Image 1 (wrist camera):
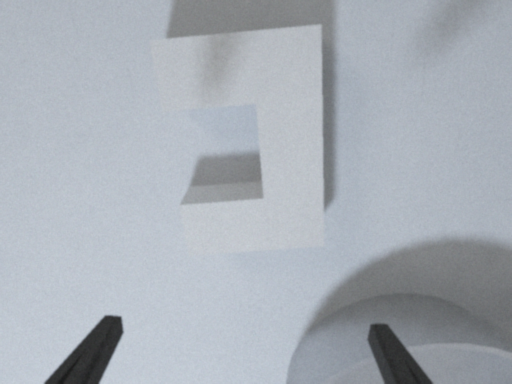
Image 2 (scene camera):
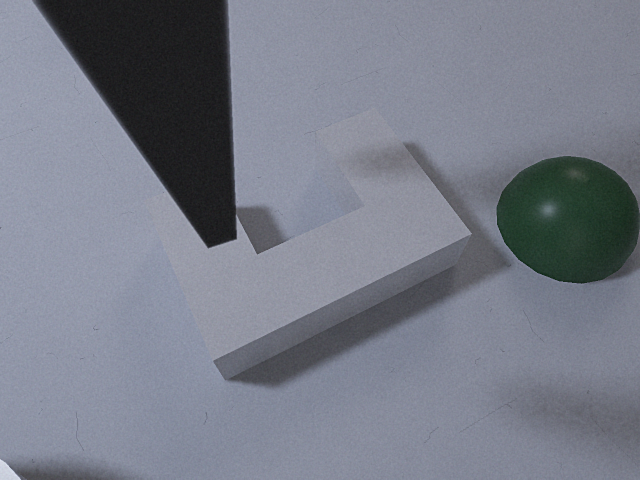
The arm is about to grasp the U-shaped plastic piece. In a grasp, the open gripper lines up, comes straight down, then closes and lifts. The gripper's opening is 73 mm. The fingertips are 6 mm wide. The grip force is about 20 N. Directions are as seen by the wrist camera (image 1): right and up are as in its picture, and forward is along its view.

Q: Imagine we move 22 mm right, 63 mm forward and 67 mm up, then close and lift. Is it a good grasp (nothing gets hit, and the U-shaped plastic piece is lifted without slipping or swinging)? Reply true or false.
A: true

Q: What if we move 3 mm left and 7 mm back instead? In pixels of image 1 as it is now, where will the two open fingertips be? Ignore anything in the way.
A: (102, 333) and (365, 341)

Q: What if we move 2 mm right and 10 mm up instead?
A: (129, 291) and (375, 299)

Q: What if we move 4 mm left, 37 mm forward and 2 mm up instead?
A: (148, 283) and (329, 289)
